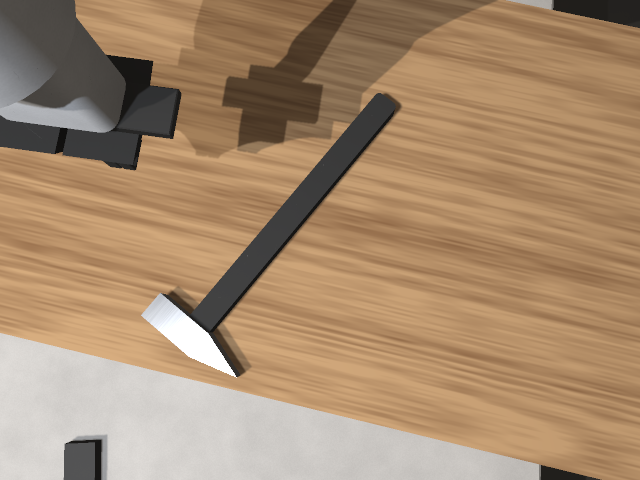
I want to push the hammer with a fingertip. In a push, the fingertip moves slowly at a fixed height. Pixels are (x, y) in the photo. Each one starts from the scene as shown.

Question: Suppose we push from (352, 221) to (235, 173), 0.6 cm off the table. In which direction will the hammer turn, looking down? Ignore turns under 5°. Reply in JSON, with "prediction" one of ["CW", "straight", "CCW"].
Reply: {"prediction": "CCW"}

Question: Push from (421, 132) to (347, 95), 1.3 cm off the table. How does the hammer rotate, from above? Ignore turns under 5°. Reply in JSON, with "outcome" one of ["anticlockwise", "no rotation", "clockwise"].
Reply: {"outcome": "anticlockwise"}

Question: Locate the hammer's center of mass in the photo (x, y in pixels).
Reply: (205, 313)

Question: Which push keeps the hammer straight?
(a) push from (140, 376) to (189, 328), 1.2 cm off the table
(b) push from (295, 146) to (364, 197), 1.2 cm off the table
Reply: (a)

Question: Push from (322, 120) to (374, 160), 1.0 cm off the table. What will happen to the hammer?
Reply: It slides, and turns clockwise by about 15° (seen from above).

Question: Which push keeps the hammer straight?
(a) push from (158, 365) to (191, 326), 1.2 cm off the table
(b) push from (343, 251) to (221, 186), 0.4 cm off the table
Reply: (a)
